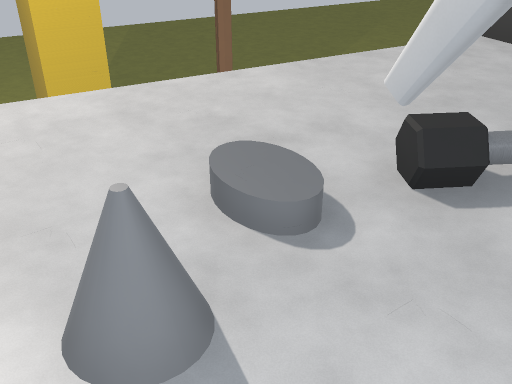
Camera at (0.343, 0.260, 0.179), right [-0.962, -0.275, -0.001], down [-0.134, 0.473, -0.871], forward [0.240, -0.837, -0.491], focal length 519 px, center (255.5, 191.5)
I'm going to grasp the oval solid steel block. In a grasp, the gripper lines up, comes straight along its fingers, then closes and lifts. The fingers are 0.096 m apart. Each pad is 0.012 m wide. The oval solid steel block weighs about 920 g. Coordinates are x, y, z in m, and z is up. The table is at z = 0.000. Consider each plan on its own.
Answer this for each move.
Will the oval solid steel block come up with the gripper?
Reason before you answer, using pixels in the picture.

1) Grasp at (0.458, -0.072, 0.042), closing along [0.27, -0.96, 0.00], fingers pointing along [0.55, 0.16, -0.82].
Open fingertips: (226, 146) and (233, 96)
Their height above the table: 0.042 m
Way in: clear.
Between the pads: nothing. They close 0.017 m short of it.
Answer: No.

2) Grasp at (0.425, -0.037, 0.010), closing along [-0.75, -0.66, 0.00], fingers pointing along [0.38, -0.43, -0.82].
Open fingertips: (193, 200) and (320, 171)
Their height above the table: 0.010 m
Way in: clear.
The fingers overlap it by 0.021 m from their tips.
Width at the pads: 0.064 m
Once gripped, the pads press on it head-on.
Weight: about 920 g
Center of mass: (263, 183)
The pads can hold that.
Answer: Yes.

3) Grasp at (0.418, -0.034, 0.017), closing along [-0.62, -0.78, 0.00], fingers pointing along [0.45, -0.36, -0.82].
Open fingertips: (207, 200) and (323, 160)
Their height above the table: 0.017 m
Way in: clear.
The fingers overlap it by 0.013 m from their tips.
Width at the pads: 0.064 m
Once gripped, the pads press on it about 5° from head-on.
Weight: about 920 g
Center of mass: (263, 183)
The pads can hold that.
Answer: Yes.

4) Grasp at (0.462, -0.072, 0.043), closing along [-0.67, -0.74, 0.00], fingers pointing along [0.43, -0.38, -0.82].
Open fingertips: (162, 130) and (279, 104)
Their height above the table: 0.043 m
Way in: clear.
Between the pads: nothing. They close 0.027 m to the side of it.
Answer: No.
